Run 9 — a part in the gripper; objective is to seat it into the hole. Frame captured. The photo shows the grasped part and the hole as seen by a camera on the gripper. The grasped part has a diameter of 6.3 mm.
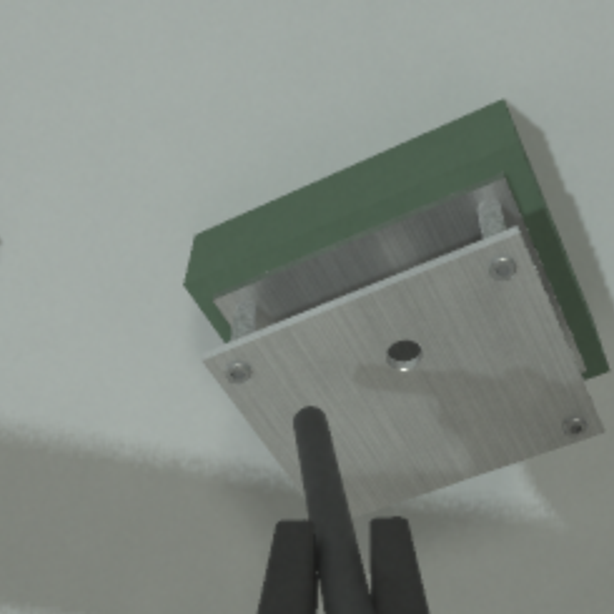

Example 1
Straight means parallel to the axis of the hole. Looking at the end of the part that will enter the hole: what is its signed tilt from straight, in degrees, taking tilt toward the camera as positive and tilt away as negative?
-17°

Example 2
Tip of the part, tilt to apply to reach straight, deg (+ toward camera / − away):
17°

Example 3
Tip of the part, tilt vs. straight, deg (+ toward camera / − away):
-17°

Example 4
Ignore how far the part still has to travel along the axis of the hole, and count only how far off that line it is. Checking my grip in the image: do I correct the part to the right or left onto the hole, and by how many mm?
Right, 18.7 mm

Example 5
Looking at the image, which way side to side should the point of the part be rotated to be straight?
Right

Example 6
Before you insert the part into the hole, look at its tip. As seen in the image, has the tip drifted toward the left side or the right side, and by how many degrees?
The left side, 7 degrees

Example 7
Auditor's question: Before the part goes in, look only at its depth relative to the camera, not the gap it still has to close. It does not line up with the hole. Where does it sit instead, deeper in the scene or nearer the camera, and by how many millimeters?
Nearer the camera, 4.6 mm
